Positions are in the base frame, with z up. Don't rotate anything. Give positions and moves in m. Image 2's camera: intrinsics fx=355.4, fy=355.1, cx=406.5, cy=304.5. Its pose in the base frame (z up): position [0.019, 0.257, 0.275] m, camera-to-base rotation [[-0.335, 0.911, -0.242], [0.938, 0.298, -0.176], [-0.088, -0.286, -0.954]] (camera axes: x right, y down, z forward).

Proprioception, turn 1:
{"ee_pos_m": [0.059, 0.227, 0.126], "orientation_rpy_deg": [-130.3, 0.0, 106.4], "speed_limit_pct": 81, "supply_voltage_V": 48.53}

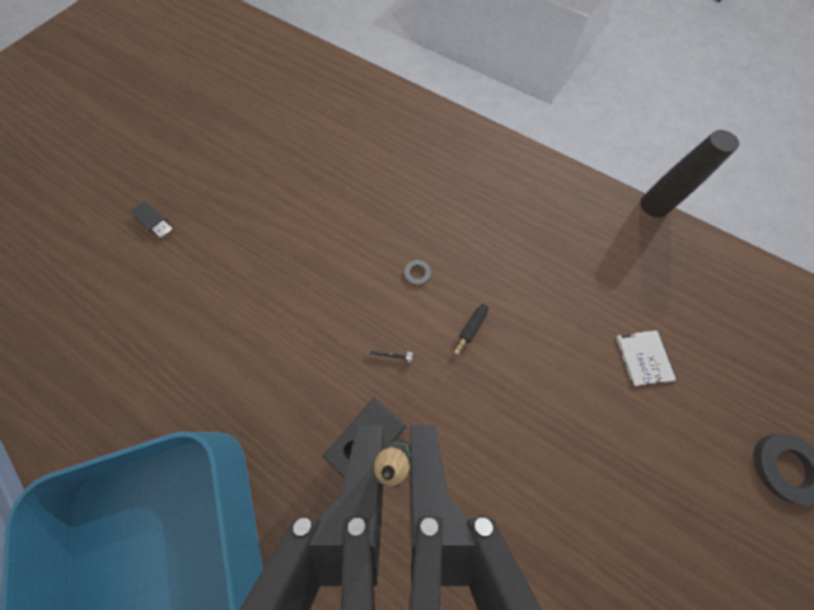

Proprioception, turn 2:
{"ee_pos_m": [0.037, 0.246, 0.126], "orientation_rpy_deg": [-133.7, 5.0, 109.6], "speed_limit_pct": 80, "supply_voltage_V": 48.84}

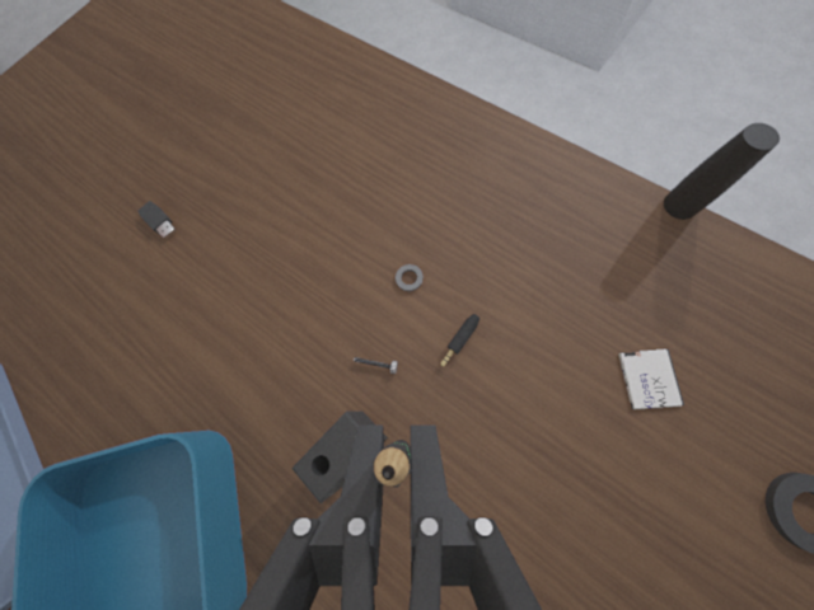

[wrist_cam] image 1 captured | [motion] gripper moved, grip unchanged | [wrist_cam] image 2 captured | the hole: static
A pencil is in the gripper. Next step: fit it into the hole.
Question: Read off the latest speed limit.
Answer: 80%
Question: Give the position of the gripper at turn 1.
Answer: [0.059, 0.227, 0.126]
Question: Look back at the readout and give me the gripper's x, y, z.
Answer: [0.037, 0.246, 0.126]
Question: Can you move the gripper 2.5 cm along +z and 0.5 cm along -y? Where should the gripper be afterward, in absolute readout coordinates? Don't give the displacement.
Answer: [0.037, 0.241, 0.151]
